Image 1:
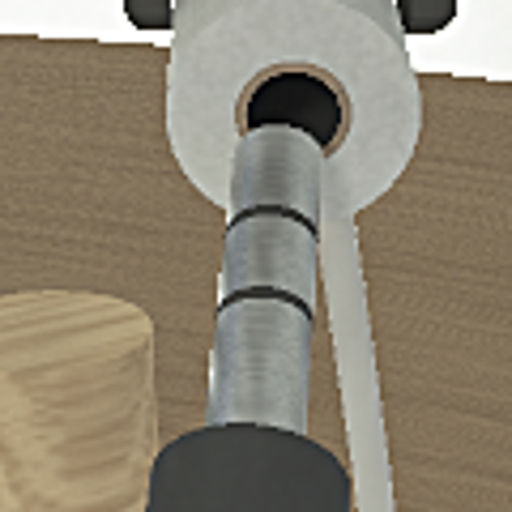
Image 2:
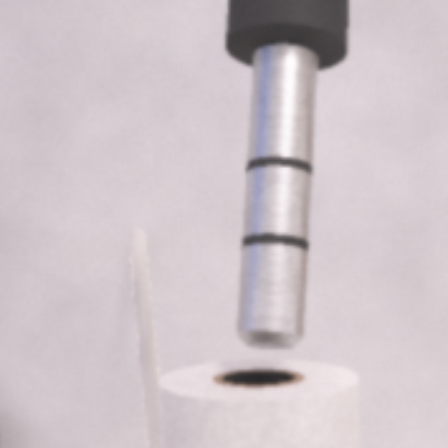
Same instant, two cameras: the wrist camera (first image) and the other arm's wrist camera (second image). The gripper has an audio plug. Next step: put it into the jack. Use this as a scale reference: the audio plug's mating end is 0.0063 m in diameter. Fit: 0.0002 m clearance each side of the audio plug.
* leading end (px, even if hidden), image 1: (279, 149)
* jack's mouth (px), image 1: (293, 114)
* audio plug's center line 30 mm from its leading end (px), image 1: (249, 485)
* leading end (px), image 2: (269, 346)
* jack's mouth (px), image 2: (258, 378)
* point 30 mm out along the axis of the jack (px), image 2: (251, 48)
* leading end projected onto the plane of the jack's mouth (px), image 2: (270, 374)
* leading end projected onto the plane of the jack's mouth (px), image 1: (278, 134)
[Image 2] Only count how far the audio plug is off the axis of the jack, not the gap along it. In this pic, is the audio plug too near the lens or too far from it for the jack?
Too far
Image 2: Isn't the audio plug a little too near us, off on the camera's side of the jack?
No
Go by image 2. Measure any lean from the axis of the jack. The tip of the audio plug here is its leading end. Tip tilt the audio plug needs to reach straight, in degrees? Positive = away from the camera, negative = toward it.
+18°
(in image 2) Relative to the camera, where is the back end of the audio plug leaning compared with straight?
Away from the camera
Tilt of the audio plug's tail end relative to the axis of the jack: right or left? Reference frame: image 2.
right
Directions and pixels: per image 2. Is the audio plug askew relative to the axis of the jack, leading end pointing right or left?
left
